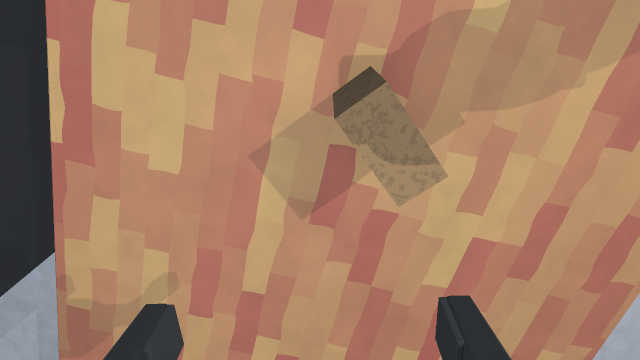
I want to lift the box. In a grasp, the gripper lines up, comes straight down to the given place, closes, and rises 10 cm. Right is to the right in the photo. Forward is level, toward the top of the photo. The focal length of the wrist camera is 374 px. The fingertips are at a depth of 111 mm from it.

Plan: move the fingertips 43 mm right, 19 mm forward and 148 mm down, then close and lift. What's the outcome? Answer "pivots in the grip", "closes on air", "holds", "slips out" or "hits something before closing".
holds
